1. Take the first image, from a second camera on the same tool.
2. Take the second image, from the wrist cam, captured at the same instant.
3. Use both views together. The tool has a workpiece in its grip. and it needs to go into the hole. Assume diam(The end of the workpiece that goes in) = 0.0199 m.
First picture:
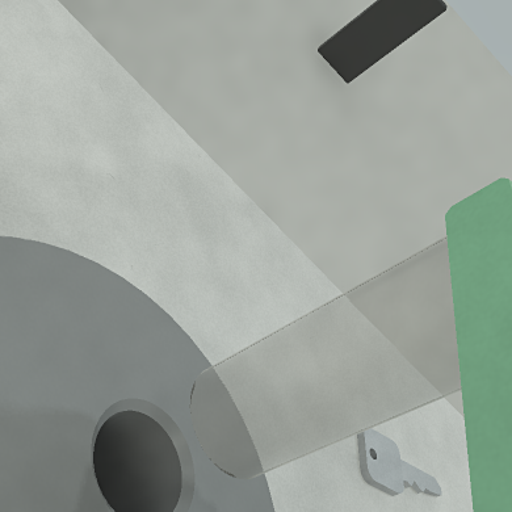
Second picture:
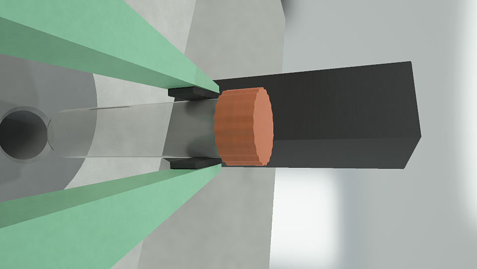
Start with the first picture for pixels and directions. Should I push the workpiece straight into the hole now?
Yes. It's lined up and straight, so push it straight in.
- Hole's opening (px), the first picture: (145, 463)
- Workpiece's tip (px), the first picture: (228, 422)
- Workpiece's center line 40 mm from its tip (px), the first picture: (411, 333)
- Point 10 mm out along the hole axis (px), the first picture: (178, 446)
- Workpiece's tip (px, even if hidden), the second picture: (67, 133)
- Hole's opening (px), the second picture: (27, 134)
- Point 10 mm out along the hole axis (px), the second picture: (43, 134)
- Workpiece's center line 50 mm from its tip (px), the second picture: (171, 129)
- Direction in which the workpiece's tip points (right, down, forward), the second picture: [-0.94, 0.03, 0.34]
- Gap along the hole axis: 24 mm
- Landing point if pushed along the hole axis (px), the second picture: (27, 135)
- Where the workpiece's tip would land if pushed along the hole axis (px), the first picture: (145, 463)
